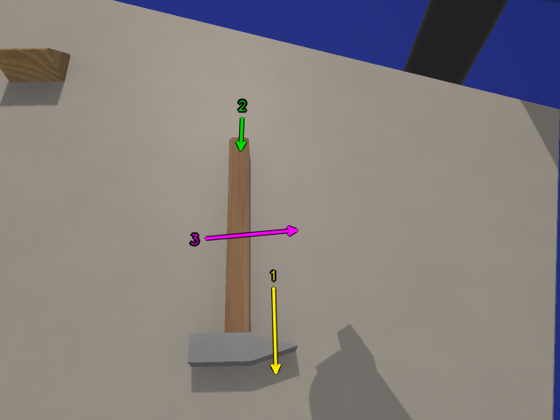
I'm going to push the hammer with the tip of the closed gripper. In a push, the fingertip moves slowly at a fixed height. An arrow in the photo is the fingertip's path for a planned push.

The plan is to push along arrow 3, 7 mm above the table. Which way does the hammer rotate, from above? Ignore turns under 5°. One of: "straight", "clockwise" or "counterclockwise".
clockwise
